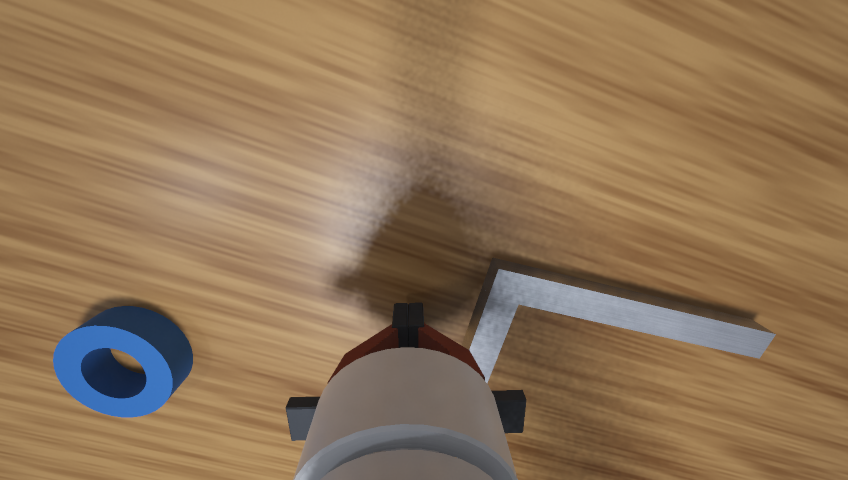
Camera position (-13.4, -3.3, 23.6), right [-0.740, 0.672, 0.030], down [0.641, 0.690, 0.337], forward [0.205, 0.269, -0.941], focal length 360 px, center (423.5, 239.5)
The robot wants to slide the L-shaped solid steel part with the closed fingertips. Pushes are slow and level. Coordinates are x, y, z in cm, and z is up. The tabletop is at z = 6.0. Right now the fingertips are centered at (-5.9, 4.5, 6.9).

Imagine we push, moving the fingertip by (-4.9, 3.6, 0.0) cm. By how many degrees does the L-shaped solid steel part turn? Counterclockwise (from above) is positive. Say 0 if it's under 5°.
0

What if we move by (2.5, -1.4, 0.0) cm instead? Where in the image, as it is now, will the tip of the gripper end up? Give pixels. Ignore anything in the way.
(358, 335)
